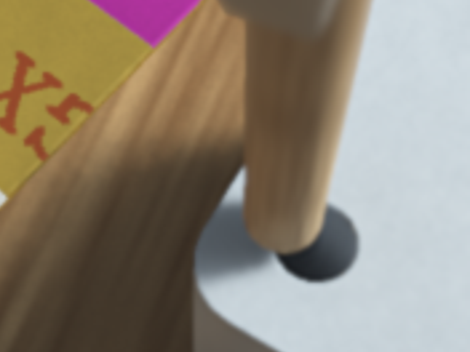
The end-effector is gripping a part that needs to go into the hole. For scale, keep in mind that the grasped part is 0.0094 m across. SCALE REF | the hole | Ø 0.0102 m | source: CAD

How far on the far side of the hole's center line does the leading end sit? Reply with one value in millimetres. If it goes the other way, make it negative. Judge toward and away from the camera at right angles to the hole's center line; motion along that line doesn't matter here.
0.8
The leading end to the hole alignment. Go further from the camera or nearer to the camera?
nearer
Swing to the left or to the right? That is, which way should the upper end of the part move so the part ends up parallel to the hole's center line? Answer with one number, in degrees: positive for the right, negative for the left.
0.7
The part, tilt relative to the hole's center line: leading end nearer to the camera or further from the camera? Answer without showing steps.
further
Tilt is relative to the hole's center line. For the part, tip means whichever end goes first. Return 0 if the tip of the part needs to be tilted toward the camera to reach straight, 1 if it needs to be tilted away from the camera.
0
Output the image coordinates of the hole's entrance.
[314, 241]
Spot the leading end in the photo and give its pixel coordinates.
[282, 216]
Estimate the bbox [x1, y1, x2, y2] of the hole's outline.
[272, 202, 356, 281]
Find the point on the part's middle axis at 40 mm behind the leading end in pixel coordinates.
[297, 86]
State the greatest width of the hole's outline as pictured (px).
85 px
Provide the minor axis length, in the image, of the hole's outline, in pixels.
78 px
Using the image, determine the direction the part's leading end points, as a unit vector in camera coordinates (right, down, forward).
[0.06, 0.39, 0.92]
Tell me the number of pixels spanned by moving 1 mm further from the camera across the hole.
7.7
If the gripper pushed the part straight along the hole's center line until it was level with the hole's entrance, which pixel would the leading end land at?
[280, 227]
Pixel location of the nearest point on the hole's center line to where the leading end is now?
[317, 230]
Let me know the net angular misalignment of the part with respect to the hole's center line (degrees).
5.6°
